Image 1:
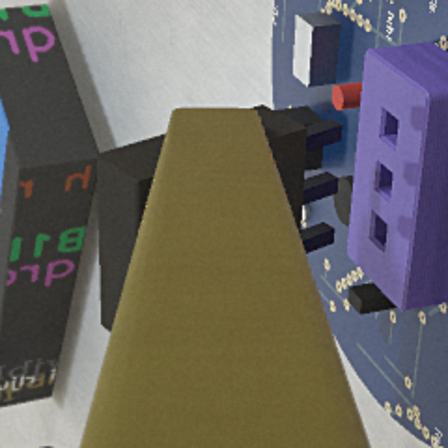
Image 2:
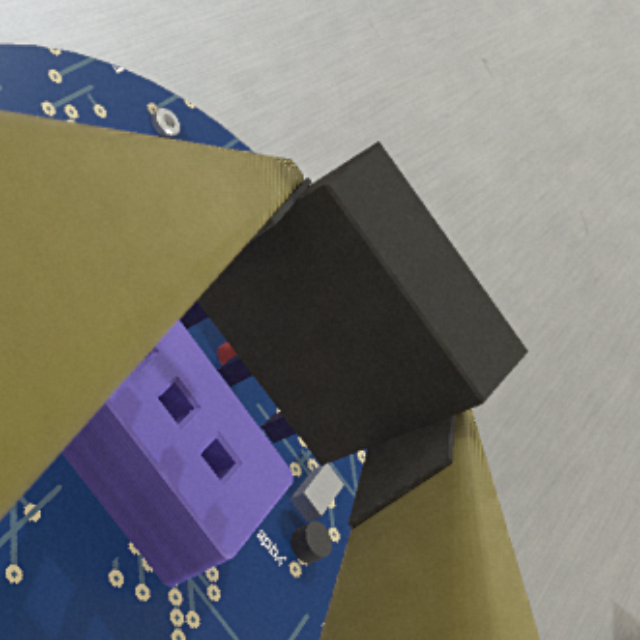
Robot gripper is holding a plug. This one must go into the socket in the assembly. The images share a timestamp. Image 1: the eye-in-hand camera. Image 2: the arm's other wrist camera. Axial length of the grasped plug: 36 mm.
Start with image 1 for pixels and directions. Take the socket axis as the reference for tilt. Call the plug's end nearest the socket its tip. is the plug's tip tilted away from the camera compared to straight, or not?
yes
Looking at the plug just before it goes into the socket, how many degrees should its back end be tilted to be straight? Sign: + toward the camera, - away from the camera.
-13°
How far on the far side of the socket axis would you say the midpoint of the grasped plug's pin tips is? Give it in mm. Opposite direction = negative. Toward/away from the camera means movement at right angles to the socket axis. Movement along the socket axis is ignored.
1.1
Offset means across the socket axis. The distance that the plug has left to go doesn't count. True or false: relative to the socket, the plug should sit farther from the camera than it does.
False
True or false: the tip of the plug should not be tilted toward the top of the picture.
True
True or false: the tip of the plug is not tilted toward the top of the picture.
False
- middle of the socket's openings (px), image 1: x=383, y=181
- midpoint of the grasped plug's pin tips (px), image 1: x=332, y=182
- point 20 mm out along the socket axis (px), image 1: x=251, y=202
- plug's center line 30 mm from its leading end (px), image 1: x=154, y=244
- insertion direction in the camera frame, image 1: [0.93, -0.15, 0.33]
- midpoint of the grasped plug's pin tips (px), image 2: x=230, y=372
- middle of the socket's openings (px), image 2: x=179, y=401
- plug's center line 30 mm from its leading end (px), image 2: x=395, y=289
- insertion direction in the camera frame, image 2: [-0.77, 0.43, 0.47]
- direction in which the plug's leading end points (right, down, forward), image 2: [-0.65, 0.32, 0.69]
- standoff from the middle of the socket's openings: 7.2 mm
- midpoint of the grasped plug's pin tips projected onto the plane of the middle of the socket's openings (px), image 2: x=187, y=397
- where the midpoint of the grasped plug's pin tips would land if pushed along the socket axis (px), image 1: x=378, y=174
